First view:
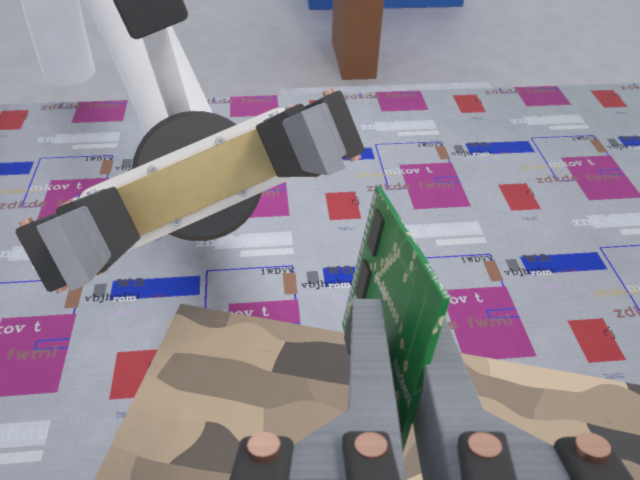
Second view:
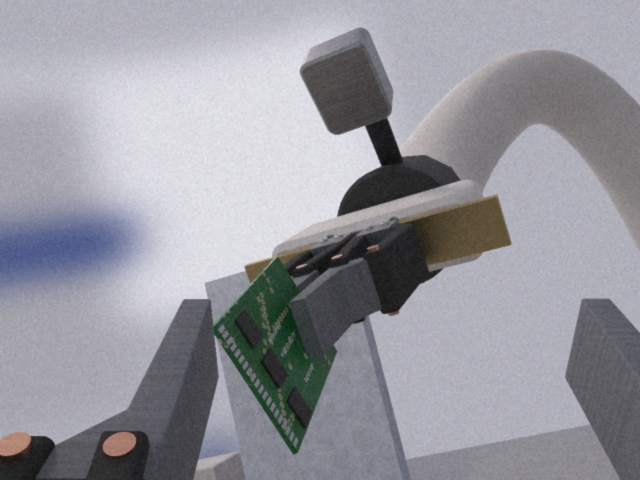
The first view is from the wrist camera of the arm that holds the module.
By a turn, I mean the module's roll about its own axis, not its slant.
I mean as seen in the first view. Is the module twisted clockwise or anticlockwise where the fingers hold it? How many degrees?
Clockwise, 12°
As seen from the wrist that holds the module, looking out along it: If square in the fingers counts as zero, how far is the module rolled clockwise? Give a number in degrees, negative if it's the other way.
+12
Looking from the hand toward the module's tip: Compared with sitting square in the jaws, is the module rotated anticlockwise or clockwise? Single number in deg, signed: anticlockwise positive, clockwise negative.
-12
